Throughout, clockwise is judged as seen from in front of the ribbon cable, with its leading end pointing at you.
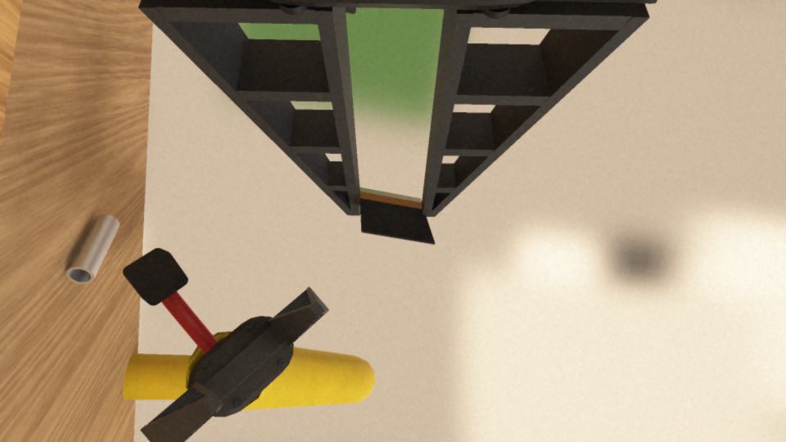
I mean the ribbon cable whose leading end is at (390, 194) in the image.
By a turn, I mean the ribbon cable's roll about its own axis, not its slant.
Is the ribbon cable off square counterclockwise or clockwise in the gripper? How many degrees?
12° counterclockwise
